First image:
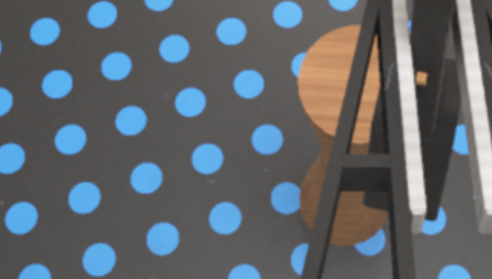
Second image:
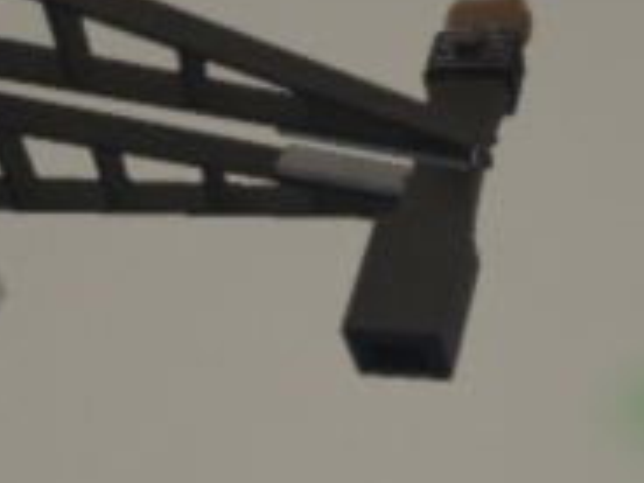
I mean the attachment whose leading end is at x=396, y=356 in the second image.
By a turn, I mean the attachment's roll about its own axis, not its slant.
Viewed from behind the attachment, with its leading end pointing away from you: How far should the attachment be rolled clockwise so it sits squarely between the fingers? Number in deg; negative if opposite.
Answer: -14
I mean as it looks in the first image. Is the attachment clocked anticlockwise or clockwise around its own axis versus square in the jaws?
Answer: clockwise
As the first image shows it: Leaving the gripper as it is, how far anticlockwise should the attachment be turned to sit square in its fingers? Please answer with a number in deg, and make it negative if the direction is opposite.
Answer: 14
